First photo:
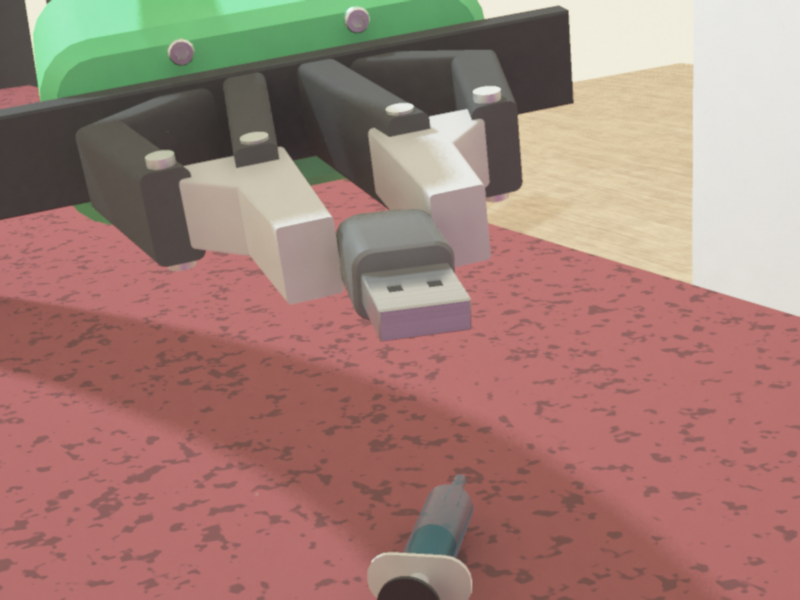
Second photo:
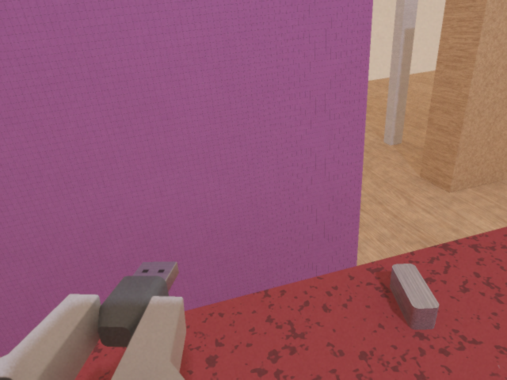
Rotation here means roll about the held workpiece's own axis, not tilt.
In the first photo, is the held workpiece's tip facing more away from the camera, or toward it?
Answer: Toward
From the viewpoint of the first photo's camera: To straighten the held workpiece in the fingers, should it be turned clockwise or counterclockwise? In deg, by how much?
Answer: 4° counterclockwise
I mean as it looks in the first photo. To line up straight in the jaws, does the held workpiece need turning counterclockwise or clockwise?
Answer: Counterclockwise
